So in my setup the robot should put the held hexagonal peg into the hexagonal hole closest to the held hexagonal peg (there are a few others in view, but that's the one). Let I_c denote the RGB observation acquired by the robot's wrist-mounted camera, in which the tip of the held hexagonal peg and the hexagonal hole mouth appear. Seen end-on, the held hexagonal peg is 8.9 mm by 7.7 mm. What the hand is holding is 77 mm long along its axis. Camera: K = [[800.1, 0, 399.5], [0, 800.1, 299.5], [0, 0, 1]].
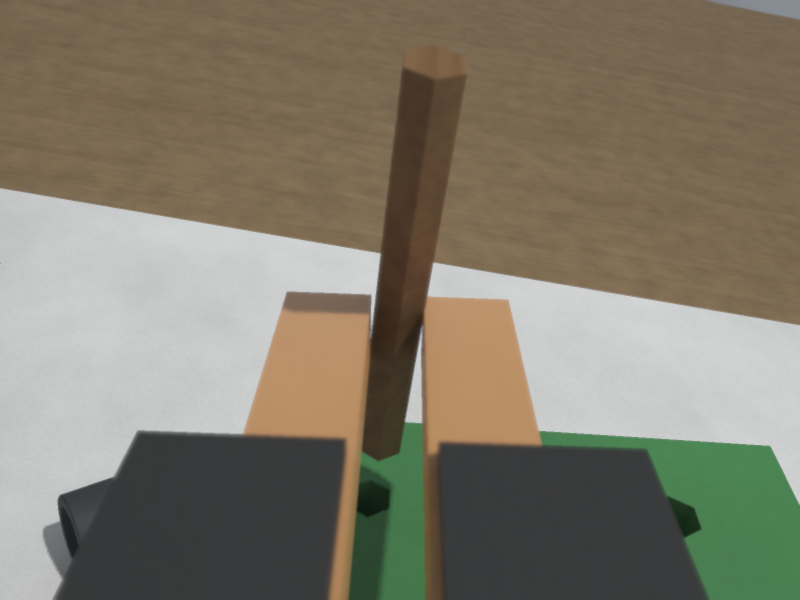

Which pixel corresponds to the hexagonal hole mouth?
(368, 497)
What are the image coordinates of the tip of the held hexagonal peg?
(379, 441)
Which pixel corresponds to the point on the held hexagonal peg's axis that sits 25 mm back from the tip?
(392, 351)
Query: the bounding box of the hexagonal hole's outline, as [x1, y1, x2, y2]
[347, 480, 389, 515]
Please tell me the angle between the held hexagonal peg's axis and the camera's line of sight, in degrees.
37
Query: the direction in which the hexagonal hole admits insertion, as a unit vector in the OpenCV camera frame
[-0.07, 0.82, 0.58]
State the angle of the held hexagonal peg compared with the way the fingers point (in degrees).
74
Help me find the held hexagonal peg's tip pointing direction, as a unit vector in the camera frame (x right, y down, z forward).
[-0.11, 0.72, 0.69]
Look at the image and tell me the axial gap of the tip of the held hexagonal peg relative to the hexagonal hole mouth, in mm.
12
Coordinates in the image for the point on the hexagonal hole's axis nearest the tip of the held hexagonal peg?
(371, 453)
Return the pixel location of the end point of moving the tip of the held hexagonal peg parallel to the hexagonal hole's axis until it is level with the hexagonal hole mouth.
(376, 485)
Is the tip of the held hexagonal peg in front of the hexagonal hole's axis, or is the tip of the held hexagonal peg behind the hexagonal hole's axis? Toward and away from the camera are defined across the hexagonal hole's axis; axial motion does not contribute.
behind
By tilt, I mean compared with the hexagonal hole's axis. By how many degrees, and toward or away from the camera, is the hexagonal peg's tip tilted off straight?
8 degrees, away from the camera.
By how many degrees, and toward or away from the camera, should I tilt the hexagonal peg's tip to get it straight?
8 degrees, toward the camera.
